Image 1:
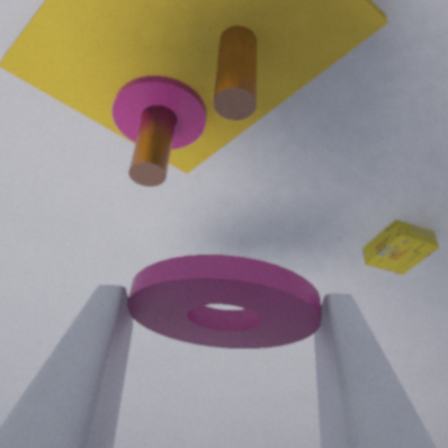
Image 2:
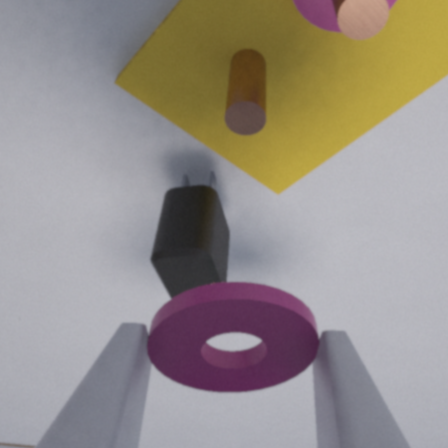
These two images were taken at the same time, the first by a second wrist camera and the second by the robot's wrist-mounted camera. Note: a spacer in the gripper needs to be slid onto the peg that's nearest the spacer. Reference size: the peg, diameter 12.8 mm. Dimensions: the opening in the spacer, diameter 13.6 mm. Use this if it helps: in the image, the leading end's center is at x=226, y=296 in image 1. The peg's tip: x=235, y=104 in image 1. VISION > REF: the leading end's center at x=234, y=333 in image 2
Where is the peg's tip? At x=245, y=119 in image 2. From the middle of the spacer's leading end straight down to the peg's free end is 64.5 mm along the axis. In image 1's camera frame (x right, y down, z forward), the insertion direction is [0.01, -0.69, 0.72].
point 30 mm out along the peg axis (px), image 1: x=231, y=184
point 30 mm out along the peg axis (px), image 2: x=242, y=188
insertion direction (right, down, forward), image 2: [0.01, -0.69, 0.72]
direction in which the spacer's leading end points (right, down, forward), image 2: [-0.05, -0.62, 0.78]
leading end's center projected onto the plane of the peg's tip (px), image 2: x=243, y=142
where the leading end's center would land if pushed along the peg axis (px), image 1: x=236, y=80
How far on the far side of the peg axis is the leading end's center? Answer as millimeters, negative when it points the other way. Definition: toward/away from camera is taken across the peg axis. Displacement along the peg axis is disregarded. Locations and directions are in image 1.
-9
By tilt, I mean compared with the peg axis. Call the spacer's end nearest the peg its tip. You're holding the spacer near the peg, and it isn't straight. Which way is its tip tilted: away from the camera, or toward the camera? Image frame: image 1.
toward
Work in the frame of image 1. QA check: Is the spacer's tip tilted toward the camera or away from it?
The tip is tilted 6° toward the camera.
